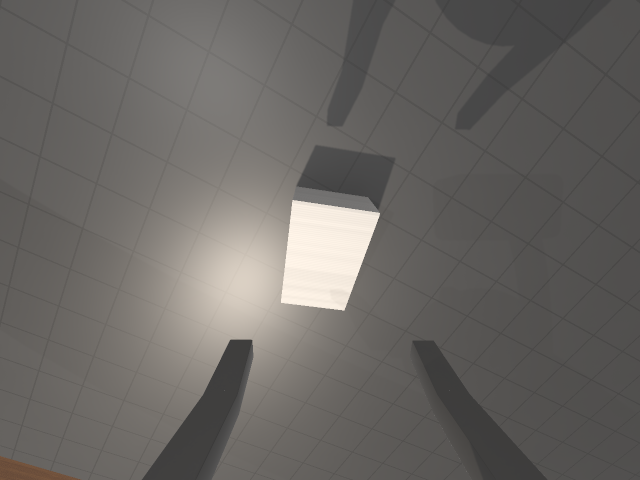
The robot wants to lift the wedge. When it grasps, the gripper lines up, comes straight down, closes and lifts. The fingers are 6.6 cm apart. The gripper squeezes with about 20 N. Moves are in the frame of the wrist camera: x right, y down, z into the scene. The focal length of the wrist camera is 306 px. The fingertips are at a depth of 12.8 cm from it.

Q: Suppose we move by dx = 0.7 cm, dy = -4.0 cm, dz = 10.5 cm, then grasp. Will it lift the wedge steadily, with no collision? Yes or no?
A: No

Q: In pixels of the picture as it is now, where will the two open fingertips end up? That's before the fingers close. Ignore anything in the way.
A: (292, 246) and (379, 247)

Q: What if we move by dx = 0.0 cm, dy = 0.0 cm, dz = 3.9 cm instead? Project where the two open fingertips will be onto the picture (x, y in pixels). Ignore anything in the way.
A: (268, 322) and (389, 323)

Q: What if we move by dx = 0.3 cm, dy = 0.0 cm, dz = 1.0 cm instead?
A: (264, 340) and (410, 341)
